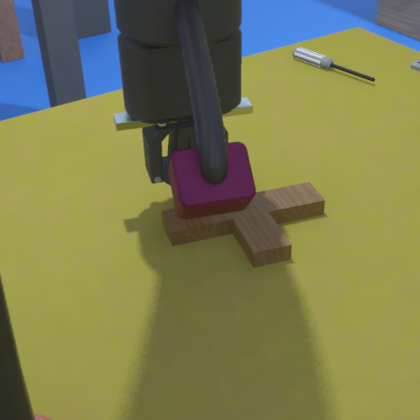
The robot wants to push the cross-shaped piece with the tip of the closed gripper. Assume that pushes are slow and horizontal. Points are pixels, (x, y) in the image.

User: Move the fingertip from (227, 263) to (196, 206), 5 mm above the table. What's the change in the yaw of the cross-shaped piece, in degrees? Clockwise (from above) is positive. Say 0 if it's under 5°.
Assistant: 30
